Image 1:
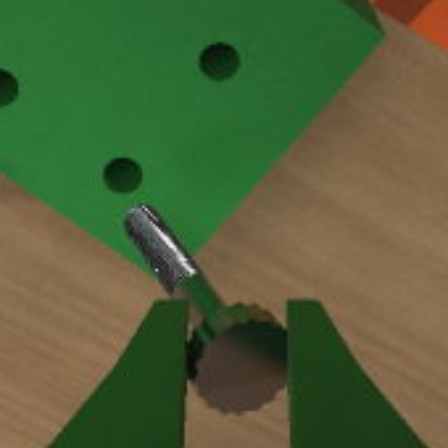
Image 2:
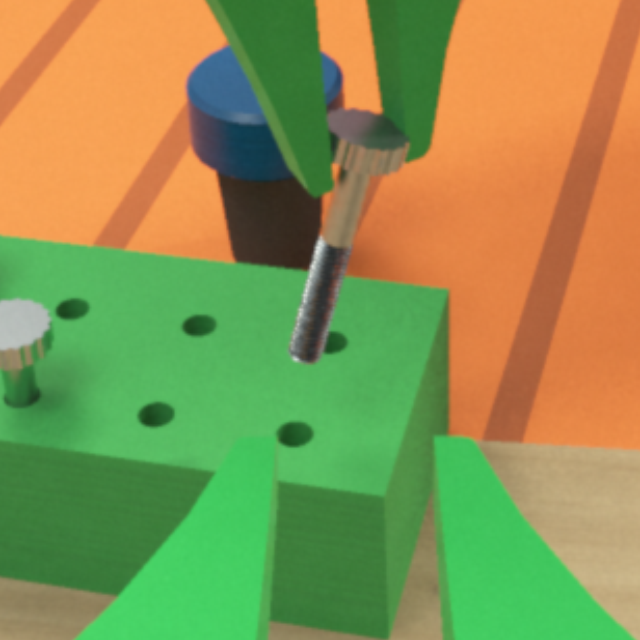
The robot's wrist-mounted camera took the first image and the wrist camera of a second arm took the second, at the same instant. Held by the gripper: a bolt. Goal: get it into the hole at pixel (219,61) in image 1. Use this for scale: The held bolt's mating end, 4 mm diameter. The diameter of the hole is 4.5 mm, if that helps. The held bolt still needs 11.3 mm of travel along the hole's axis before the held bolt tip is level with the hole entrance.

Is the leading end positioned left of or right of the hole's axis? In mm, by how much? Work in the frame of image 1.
left, 10 mm

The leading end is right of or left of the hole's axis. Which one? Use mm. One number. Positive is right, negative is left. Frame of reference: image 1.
-10

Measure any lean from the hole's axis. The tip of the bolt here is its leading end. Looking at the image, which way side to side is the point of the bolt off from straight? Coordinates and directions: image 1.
Left

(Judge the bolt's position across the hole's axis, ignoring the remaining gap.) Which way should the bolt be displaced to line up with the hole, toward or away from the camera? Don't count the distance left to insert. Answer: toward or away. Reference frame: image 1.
toward

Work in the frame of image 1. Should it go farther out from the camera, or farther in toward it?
Farther in toward the camera, 12 mm.

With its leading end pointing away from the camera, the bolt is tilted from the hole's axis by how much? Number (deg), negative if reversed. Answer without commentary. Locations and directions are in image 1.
-2.4
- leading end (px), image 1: [140, 220]
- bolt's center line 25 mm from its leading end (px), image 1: [226, 340]
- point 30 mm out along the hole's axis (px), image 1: [240, 178]
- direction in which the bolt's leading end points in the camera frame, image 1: [-0.36, -0.31, 0.88]
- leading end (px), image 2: [304, 355]
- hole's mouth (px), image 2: [330, 342]
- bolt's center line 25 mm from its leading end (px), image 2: [356, 167]
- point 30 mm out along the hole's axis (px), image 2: [319, 142]
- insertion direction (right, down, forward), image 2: [0.03, 0.85, 0.53]
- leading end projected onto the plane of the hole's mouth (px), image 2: [308, 429]
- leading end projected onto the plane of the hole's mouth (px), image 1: [139, 175]

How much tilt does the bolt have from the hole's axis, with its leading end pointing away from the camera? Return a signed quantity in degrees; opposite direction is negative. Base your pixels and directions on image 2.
-5.9
